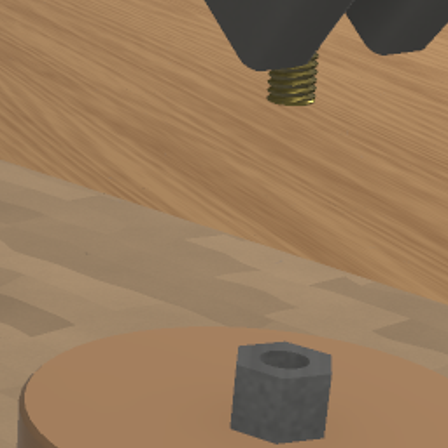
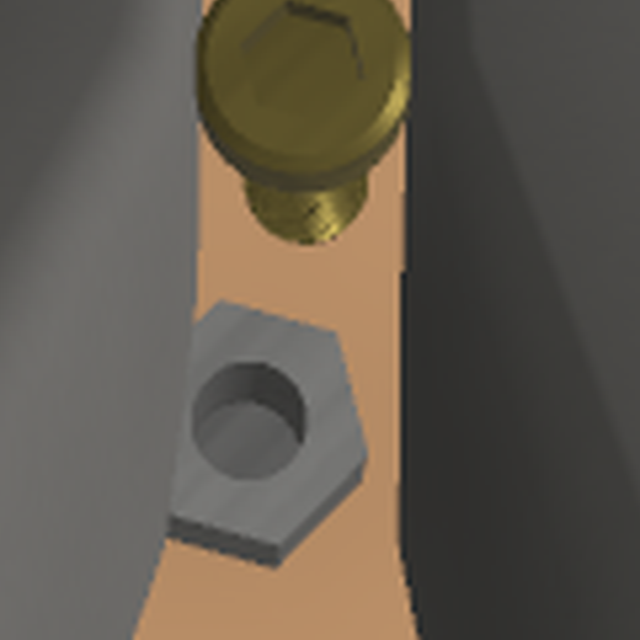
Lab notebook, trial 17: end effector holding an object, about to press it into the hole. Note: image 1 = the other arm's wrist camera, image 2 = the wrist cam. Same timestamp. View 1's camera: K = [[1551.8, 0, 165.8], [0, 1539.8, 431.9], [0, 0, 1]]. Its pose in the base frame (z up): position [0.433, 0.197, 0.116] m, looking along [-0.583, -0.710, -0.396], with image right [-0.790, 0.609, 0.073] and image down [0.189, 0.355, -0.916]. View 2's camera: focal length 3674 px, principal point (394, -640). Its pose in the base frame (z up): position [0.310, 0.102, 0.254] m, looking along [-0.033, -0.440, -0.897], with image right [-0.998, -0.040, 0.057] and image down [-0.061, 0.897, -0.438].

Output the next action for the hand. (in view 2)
Tilt the object's top 2° right, pivoting on its tip. Move the object 2 mm left and 6 mm down in the image. Then slide it straight in.
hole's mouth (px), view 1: (284, 359)
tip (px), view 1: (290, 101)
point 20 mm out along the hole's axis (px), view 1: (301, 202)
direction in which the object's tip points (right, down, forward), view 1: [-0.04, 0.91, 0.42]
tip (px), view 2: (306, 184)
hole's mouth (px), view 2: (248, 420)
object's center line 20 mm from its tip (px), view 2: (302, 71)
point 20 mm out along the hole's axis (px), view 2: (257, 348)
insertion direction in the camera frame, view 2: [-0.06, 0.44, 0.90]
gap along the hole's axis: 31 mm
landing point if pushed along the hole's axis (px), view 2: (286, 317)
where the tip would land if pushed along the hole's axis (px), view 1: (265, 343)
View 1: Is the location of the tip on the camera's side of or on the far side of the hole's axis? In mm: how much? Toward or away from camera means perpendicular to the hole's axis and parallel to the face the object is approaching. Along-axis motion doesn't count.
far side, 5 mm
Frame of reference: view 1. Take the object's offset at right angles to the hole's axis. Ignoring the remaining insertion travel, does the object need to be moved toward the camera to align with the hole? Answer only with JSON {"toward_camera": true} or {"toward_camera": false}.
{"toward_camera": true}
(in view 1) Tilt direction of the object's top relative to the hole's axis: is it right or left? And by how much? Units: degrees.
left, 2°
